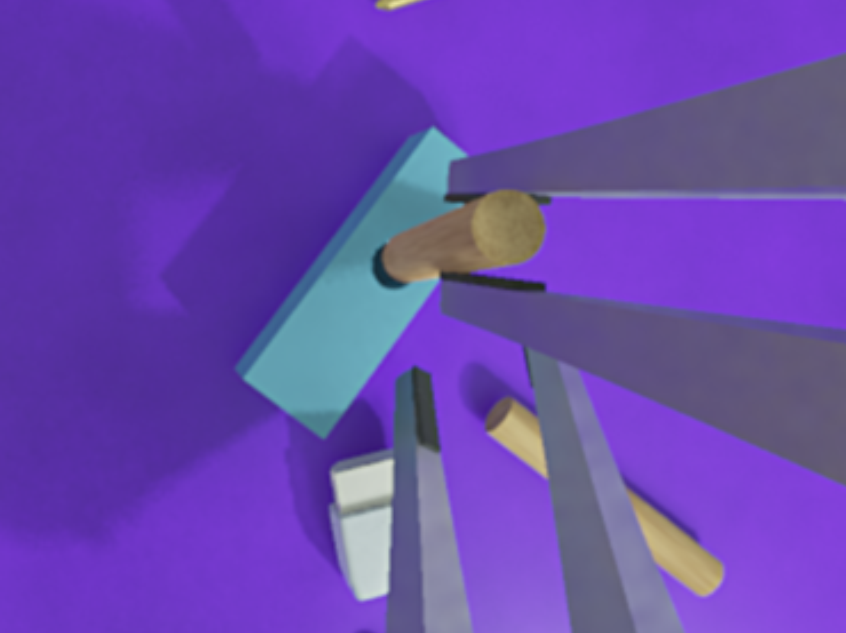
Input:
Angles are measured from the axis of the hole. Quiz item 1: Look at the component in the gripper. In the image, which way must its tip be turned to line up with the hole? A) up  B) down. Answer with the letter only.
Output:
A
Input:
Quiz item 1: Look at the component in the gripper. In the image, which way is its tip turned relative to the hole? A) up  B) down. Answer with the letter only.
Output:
B
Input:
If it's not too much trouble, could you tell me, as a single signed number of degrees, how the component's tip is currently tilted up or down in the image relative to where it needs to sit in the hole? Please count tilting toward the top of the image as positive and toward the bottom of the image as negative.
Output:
-4°
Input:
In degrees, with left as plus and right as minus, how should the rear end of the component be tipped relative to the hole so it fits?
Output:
-5°
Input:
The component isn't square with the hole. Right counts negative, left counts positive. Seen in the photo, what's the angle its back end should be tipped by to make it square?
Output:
-5°
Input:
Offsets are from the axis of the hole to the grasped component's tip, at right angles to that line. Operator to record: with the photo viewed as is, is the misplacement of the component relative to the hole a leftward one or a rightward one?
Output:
Leftward
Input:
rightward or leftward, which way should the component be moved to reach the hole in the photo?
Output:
rightward
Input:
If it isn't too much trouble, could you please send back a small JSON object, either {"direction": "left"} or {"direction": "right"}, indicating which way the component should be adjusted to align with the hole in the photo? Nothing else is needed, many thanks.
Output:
{"direction": "right"}
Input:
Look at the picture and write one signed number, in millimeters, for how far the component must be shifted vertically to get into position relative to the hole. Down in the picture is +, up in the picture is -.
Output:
+2.3 mm
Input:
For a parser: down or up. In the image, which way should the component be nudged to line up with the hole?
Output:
down
